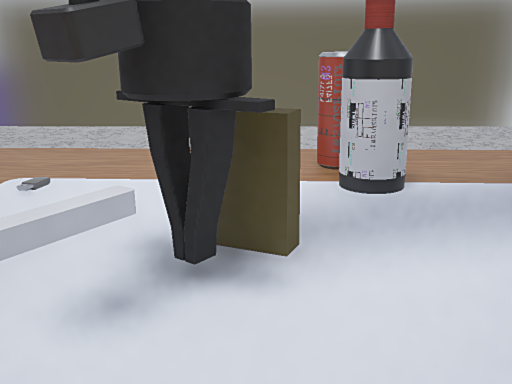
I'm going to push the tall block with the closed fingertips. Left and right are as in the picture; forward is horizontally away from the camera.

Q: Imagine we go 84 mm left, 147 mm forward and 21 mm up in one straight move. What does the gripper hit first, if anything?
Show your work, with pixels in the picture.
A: Path of the gripper's tip: (195, 255) to (120, 173)
Height above the table: 11 mm to 31 mm
Nothing is in the way.
Answer: Nothing
